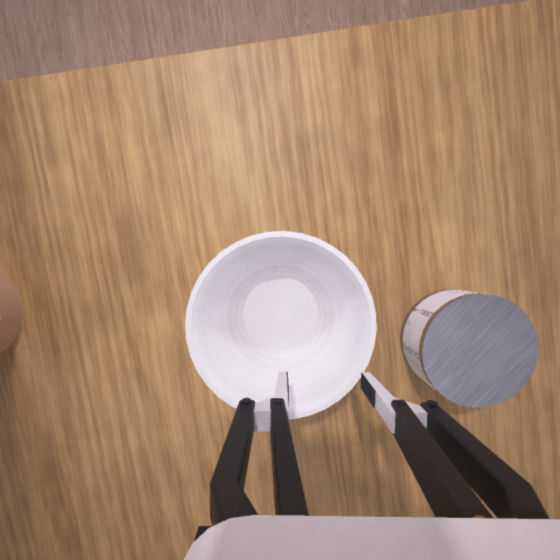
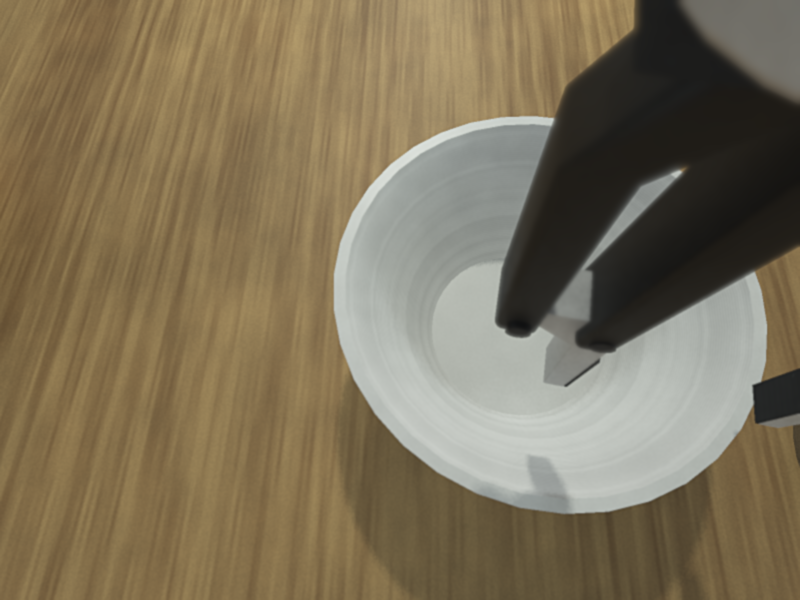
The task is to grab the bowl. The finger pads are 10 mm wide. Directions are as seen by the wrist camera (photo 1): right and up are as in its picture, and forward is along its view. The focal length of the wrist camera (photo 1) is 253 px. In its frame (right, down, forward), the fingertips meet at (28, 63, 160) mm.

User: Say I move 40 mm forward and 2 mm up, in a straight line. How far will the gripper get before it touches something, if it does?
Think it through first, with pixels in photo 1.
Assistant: Path of the gripper's tip: (324, 379) to (315, 356)
Height above the table: 62 mm to 22 mm
After 13 mm, a finger hits the bowl at (354, 378).
Answer: About 13 mm

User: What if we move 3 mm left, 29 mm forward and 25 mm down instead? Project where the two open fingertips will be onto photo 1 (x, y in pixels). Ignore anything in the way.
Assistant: (283, 397) and (344, 398)

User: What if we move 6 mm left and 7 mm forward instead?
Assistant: (277, 374) and (347, 375)

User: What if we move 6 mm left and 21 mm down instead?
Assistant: (278, 412) and (351, 413)

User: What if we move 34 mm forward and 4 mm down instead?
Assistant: (286, 367) and (346, 368)

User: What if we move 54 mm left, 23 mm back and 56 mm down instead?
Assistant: (189, 499) and (274, 500)

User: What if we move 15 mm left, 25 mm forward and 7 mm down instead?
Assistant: (265, 375) and (328, 376)
